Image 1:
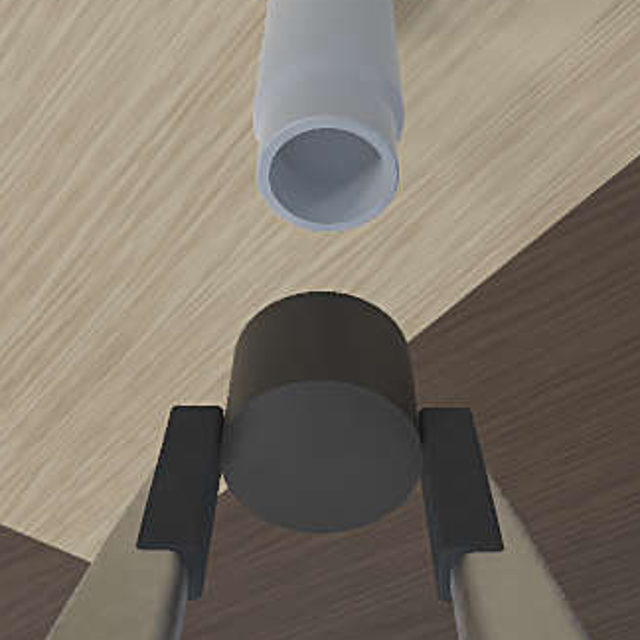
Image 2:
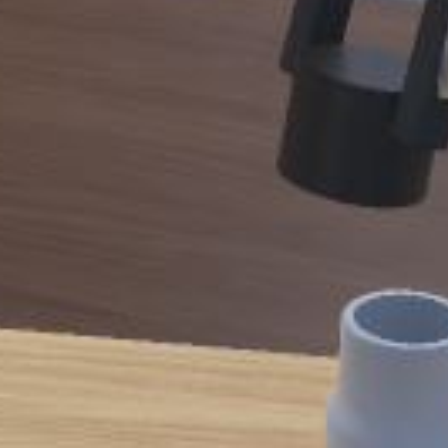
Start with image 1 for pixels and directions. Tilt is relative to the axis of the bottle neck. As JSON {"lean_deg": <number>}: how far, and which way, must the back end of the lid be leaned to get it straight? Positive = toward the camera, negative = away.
{"lean_deg": -8.6}
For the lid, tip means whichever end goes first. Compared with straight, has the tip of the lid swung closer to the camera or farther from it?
farther
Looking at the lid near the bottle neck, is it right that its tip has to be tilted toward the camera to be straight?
Yes
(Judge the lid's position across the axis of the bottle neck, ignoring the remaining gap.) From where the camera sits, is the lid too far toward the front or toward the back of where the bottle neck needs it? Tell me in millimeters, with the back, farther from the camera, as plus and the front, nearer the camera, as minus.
+16.8 mm
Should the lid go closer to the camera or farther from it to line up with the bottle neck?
Closer
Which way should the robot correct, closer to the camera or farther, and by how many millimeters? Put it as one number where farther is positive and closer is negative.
-16.8 mm
